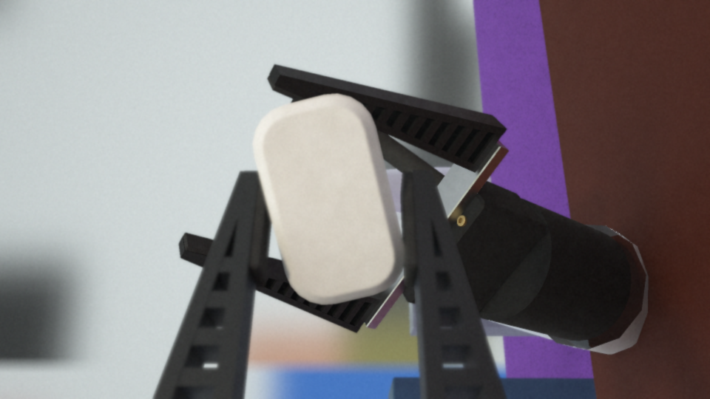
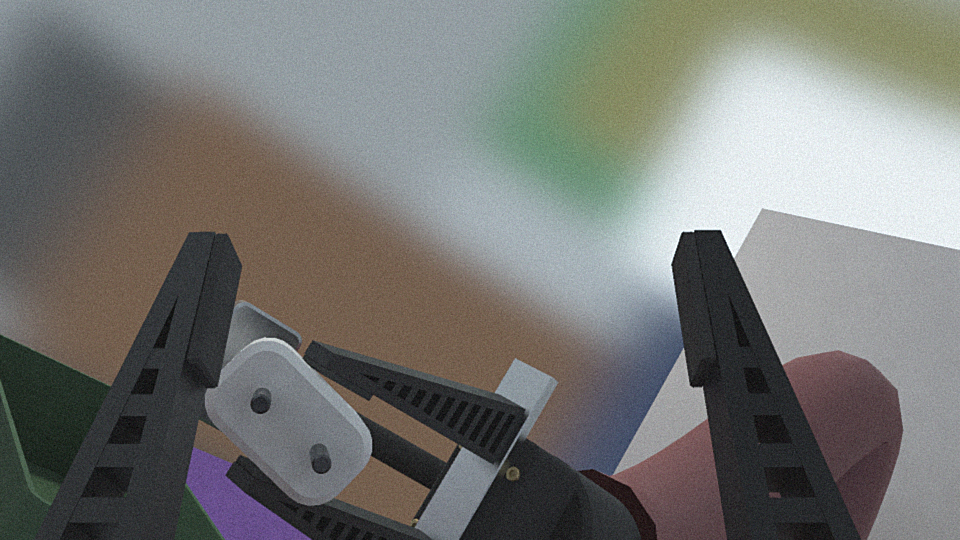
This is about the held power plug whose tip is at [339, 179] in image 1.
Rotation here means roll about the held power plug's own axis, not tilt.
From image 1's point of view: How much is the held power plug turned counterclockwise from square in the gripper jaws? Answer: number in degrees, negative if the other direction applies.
13
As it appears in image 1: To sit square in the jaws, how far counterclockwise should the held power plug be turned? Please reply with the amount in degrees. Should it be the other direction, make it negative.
-13
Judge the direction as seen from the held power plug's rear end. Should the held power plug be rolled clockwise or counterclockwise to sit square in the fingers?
clockwise
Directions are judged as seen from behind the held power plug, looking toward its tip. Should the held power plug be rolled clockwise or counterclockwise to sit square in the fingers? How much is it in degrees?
clockwise, 13 degrees
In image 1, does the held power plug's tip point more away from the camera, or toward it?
away
